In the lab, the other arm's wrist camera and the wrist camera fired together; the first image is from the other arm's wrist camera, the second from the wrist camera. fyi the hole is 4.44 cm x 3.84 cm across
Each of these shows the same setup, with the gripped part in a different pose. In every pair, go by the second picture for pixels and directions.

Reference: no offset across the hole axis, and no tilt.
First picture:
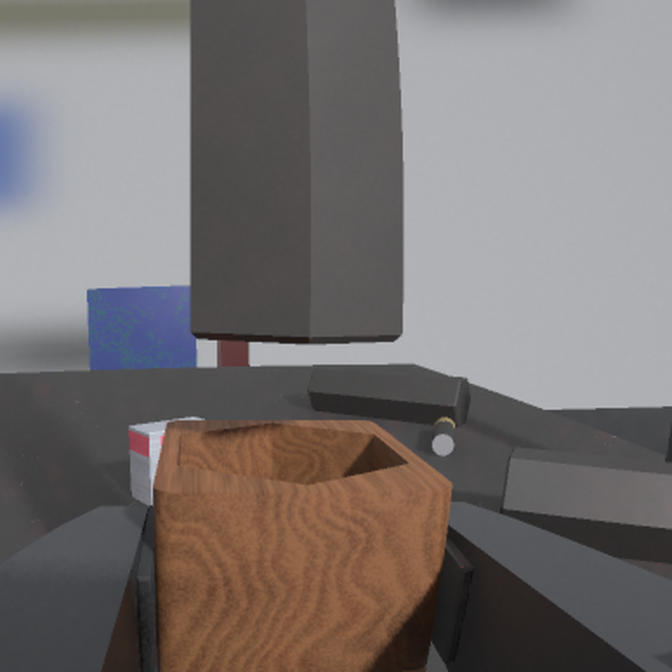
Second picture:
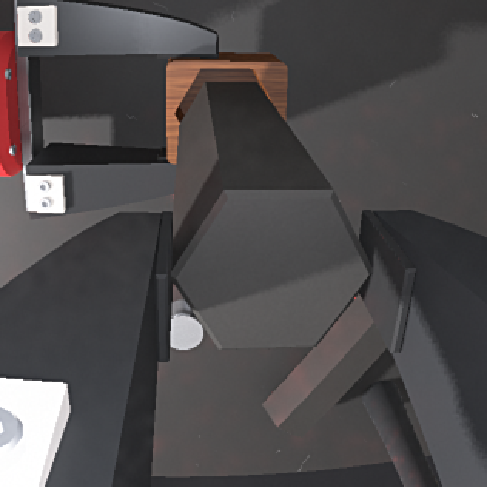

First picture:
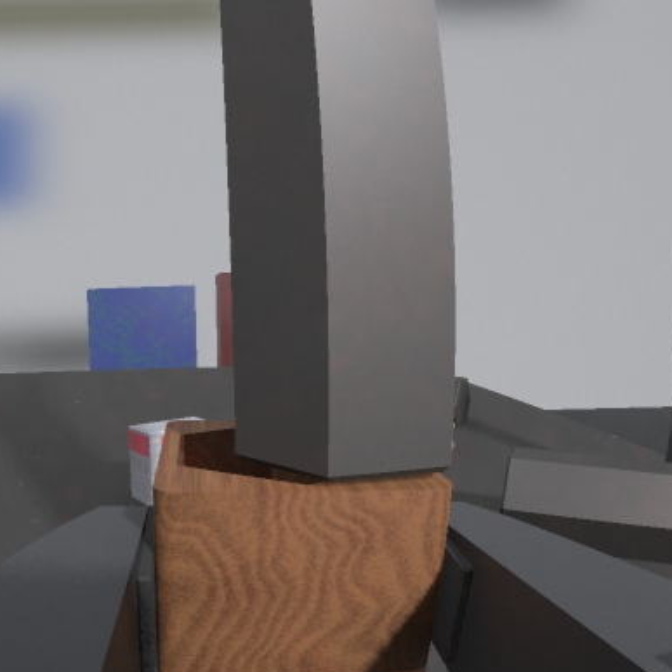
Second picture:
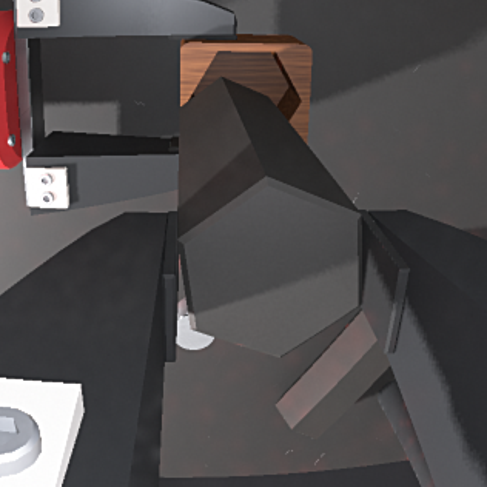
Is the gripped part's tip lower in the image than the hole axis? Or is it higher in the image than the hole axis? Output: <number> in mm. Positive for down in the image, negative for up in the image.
+9.8

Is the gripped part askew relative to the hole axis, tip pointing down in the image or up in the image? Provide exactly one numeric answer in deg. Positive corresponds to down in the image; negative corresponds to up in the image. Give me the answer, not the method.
+2

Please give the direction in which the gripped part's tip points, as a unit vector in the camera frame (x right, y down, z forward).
[-0.01, -0.24, 0.97]

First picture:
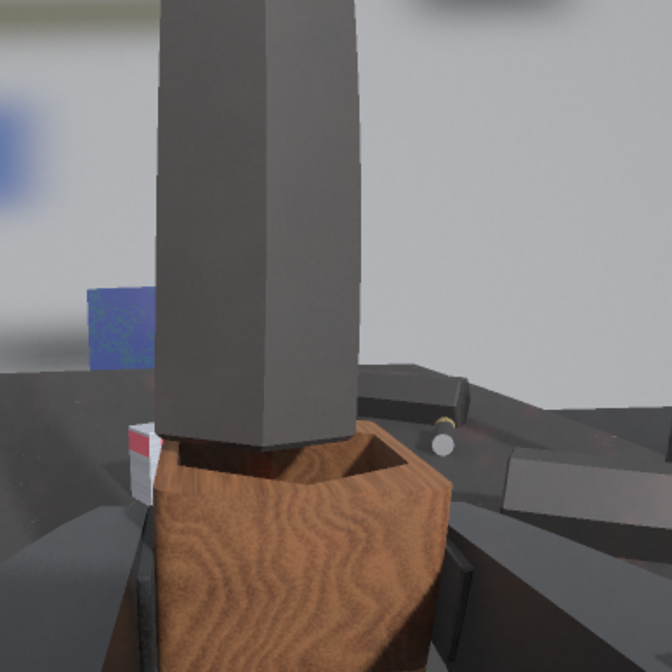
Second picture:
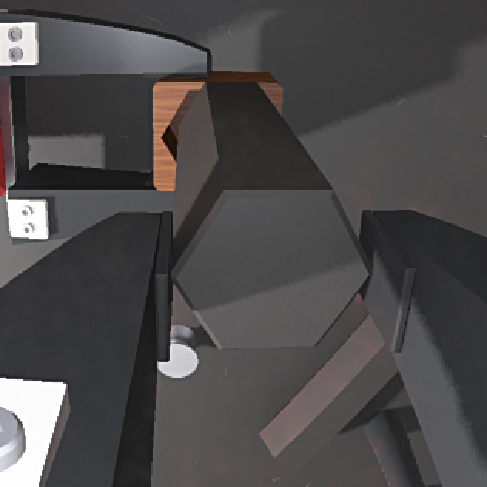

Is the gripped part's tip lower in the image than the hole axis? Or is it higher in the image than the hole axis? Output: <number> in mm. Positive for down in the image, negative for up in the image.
-6.0

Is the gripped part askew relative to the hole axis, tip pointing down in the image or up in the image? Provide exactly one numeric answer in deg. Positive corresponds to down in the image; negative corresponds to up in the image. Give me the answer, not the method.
-1

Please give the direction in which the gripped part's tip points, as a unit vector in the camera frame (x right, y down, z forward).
[0.00, -0.25, 0.97]
